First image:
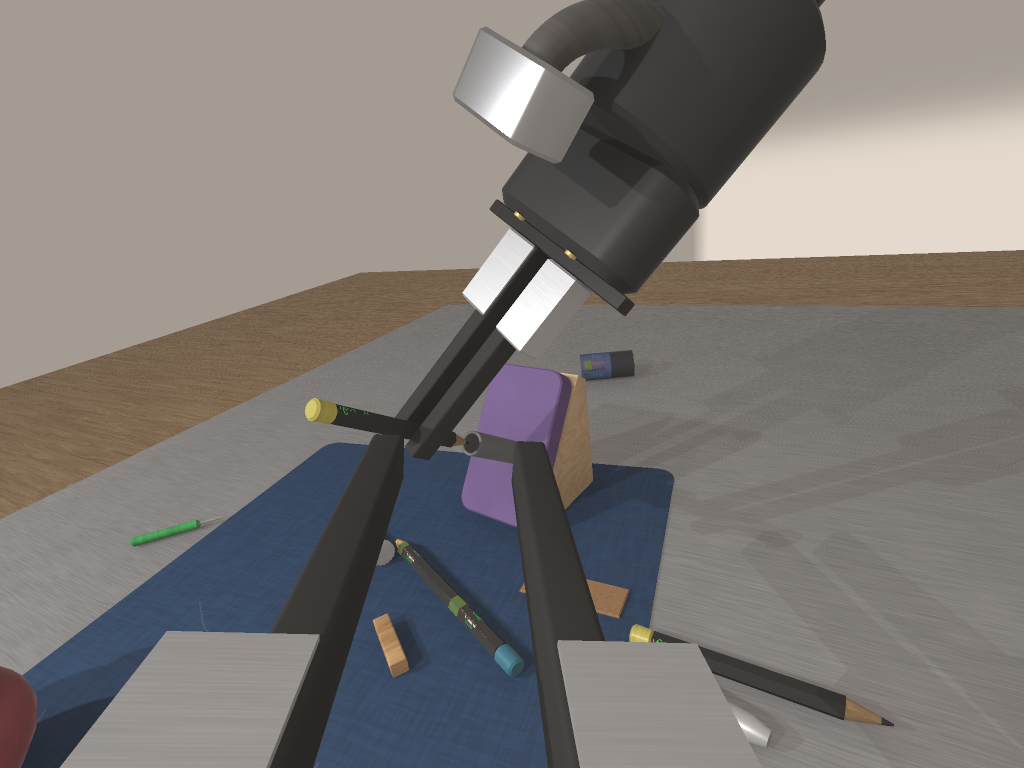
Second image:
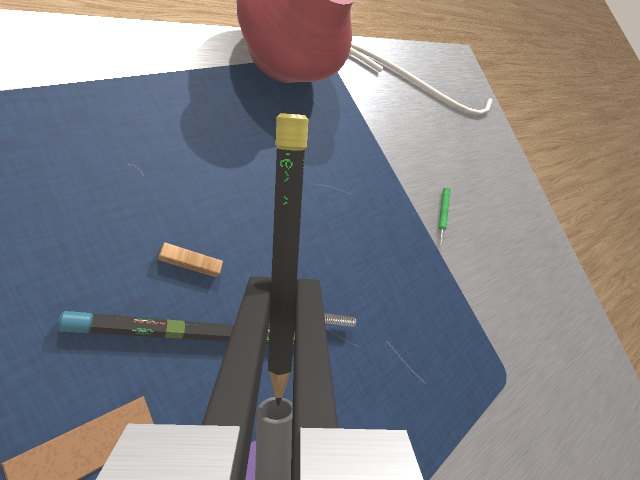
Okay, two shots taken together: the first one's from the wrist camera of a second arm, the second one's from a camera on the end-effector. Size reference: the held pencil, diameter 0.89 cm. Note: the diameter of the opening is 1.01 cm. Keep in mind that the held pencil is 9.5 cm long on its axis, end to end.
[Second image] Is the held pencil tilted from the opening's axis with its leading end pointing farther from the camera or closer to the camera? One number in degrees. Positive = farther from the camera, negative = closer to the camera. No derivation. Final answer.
0

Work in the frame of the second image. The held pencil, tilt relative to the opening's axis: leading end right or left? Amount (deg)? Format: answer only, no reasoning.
0 deg
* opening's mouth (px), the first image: (471, 443)
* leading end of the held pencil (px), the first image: (468, 443)
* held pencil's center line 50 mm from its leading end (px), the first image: (398, 427)
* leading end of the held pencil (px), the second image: (278, 404)
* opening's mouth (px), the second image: (276, 408)
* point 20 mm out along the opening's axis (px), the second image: (279, 357)
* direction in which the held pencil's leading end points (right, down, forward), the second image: [-0.07, 0.96, 0.27]
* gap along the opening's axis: 1.2 mm
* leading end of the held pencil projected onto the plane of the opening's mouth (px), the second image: (278, 407)
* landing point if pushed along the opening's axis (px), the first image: (470, 443)

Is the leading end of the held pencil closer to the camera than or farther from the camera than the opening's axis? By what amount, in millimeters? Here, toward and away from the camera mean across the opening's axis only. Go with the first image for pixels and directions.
farther, 0.7 mm

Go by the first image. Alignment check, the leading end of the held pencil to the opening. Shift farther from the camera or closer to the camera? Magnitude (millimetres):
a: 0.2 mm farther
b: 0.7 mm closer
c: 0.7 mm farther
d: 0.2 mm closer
b
